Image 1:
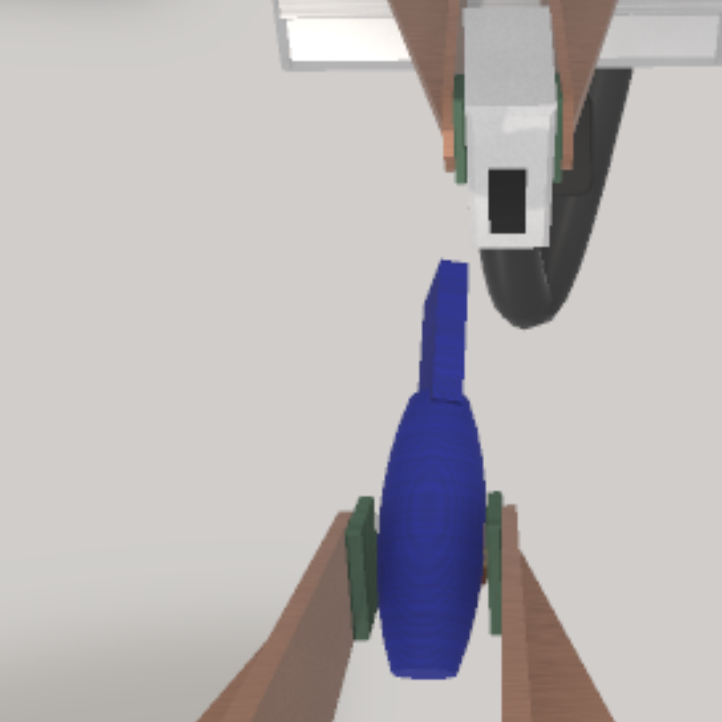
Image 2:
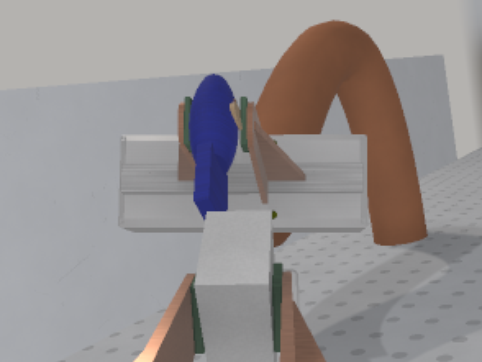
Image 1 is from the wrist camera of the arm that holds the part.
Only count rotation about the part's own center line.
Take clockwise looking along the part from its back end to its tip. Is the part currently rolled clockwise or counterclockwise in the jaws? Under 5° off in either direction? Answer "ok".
clockwise
